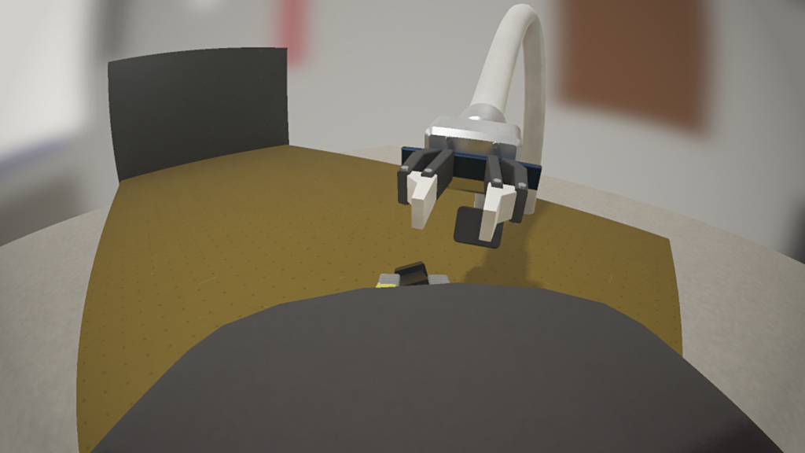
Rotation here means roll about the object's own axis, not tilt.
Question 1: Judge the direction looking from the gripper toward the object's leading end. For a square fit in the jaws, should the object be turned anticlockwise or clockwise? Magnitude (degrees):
Clockwise, 17°
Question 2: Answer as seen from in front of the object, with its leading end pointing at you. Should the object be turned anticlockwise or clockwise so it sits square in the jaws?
Anticlockwise
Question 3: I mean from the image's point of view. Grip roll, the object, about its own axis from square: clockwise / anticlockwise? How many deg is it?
Anticlockwise, 17°
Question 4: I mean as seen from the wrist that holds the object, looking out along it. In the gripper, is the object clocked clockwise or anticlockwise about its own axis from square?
Anticlockwise
